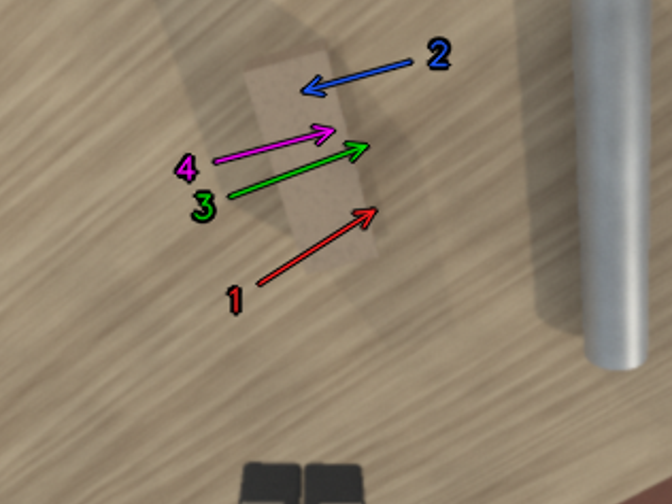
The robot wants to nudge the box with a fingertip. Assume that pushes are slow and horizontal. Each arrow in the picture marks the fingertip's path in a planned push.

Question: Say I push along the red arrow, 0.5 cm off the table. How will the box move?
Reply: It slides, and turns counterclockwise by about 35° (seen from above).
